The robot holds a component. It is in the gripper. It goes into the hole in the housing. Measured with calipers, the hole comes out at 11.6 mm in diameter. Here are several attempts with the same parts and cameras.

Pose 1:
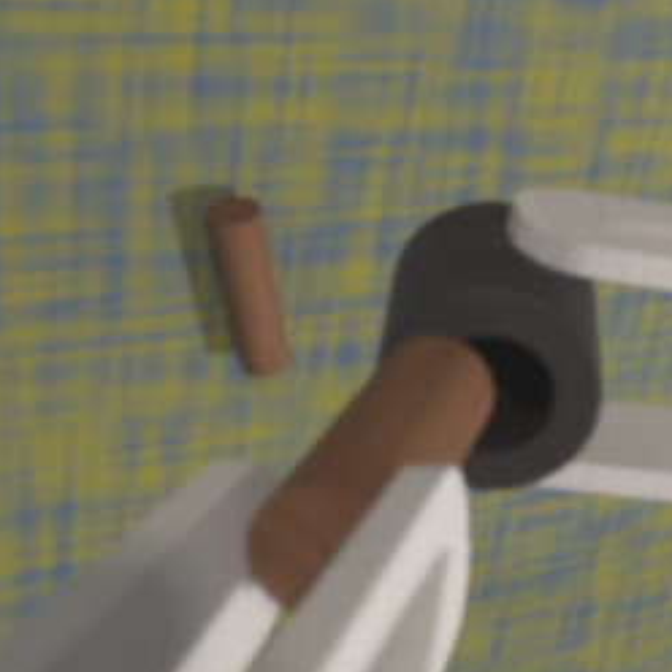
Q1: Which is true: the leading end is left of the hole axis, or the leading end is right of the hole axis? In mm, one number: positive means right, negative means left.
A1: -5
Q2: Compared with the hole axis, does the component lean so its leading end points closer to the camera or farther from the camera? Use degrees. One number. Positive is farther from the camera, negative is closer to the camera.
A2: 7
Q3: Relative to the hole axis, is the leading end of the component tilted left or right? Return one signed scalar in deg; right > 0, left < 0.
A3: 10
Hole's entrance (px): (490, 395)

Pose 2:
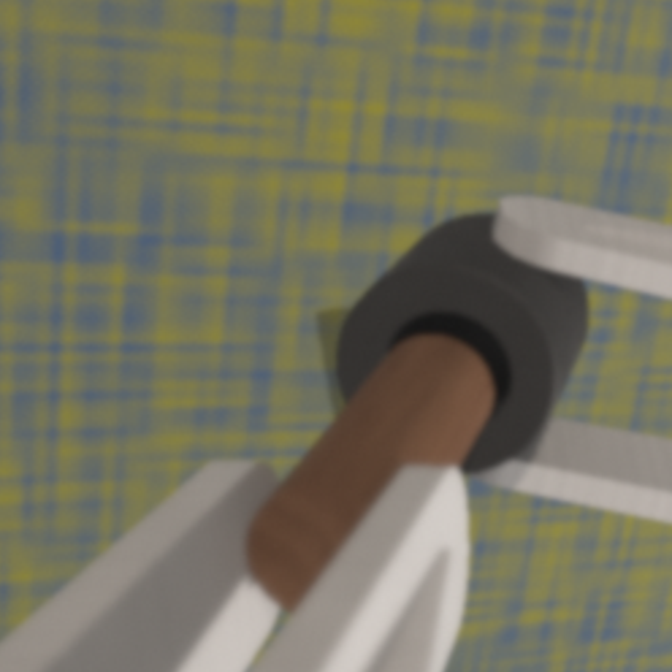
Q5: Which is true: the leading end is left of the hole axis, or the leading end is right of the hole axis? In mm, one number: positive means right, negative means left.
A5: 0
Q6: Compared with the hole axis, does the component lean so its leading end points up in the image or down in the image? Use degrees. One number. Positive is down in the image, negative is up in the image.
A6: 0
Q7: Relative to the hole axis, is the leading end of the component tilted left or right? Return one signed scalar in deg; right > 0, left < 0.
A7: 0
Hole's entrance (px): (447, 373)
